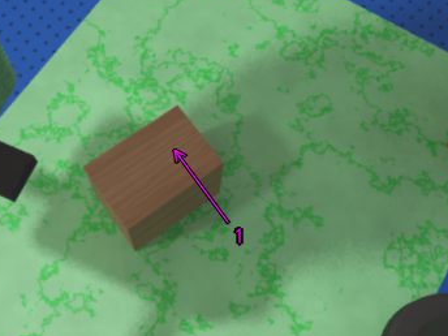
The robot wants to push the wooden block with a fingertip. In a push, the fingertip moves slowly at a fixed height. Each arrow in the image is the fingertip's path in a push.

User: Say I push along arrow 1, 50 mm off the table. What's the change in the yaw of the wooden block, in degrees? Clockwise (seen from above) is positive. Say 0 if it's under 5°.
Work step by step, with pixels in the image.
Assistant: The push goes from (228, 222) to (174, 150).
In the image, it goes mostly up.
The center of mass is at (155, 180). Projected to the push's height, it's at (154, 170).
The push's line passes right of the center of mass.
Pushing up, right of the center of mass, turns it counterclockwise.
Answer: -48
